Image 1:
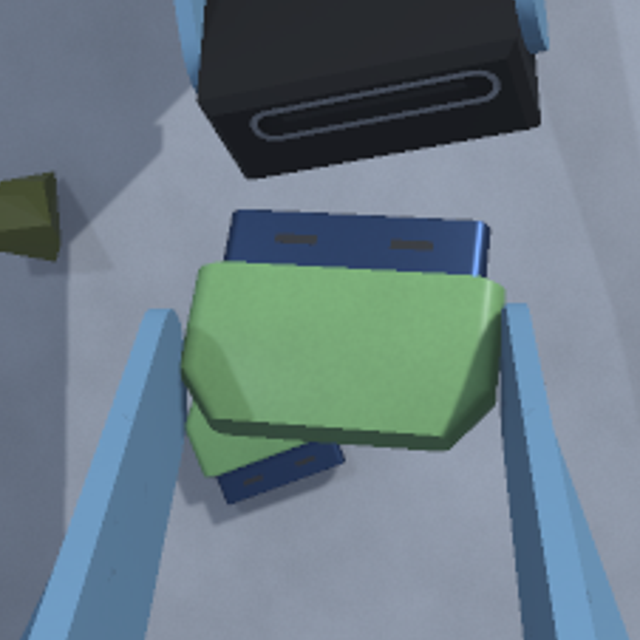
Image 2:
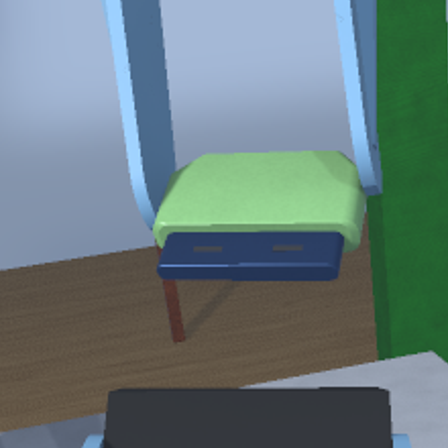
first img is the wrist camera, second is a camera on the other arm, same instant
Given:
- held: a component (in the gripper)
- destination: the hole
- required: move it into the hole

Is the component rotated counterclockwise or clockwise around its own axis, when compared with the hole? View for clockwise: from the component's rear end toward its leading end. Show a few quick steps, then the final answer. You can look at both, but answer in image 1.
Across its leading end, its midline runs from x=235, y=215 to x=488, y=227
Matched to the hole, that would run from x=241, y=225 to x=485, y=217
So it's rolled about 9° clockwise
Final answer: Clockwise

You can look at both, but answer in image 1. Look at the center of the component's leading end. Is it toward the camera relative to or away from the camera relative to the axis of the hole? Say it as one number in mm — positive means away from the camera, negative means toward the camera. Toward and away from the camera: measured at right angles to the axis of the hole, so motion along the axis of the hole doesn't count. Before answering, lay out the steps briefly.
Image 1: leading end at x=360, y=221, hole at x=373, y=106
Image 2: leading end at x=245, y=273, hole at x=243, y=401
Let g be the gap along the axis, d the offset away from image 1's camera, and s the offset to the right in image 1
s ≈ -1.7 mm
In image 1 it looks 14.7 mm out along the axis: 0.77 g + 0.64 d = 14.7
In image 2 it looks 23.1 mm out along the axis: 0.86 g - 0.48 d - 0.18 s = 23.1
Solving: g = 23.5 mm, d = -5.3 mm
Final answer: -5.3

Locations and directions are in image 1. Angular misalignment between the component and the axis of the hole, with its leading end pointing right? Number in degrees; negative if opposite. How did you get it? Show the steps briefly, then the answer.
Leading end at x=360, y=221
20 mm back along its center line: x=338, y=363
If it were straight, that would be at x=359, y=357
The difference has a component of 20.7 px left
At about 8.17 px/mm, that's 20.7 / 8.17 = 2.5 mm
Its rear end leans asin(2.5 / 20) = 7° that way, so its leading end points right
Final answer: 7

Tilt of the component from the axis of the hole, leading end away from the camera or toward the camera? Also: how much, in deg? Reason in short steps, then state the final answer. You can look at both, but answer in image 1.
If it were straight, the component would be seen about 55° from end-on
It's seen about 62° from end-on
Its rear end leans 62 - 55 = 7° away from the camera, so its leading end points toward the camera
Final answer: Toward, 7°
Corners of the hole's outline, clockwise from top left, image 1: x=254, y=117, x=487, y=72, x=494, y=95, x=266, y=138
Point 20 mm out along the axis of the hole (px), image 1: x=373, y=222
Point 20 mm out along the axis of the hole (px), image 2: x=246, y=308
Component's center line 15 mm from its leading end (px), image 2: x=259, y=215
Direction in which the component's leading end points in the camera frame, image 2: [-0.15, 0.83, -0.53]
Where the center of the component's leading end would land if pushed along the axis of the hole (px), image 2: x=242, y=384
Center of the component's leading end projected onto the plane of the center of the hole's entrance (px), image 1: x=360, y=81

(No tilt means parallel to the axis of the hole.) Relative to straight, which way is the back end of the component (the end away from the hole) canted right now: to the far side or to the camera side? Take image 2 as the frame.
Far side

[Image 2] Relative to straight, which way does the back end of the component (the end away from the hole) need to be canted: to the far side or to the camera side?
Camera side

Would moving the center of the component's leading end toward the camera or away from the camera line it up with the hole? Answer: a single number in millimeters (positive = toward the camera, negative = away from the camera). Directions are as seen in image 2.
-5.6
